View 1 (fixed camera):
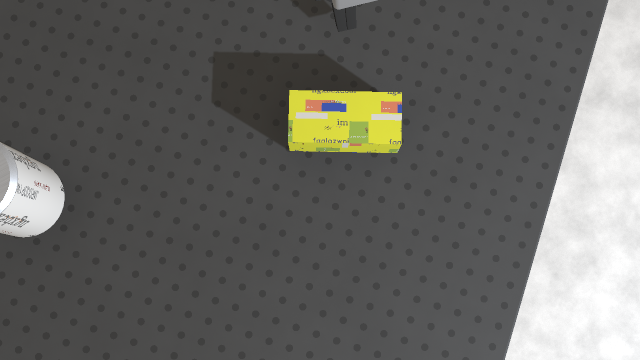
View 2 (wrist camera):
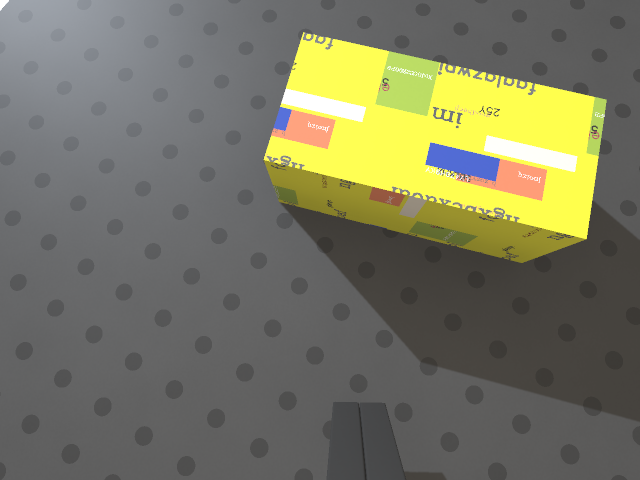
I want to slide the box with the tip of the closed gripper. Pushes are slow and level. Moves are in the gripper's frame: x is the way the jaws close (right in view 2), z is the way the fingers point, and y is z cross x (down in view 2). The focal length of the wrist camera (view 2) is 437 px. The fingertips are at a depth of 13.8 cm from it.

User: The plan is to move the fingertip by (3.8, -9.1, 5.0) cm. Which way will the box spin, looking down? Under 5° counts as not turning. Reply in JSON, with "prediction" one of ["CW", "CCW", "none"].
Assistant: {"prediction": "CCW"}

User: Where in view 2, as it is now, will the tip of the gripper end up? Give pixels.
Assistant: (462, 115)

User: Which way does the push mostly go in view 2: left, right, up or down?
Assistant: up

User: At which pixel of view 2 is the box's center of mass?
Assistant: (421, 157)

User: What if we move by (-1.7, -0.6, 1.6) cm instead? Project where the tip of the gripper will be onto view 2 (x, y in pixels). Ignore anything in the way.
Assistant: (307, 370)
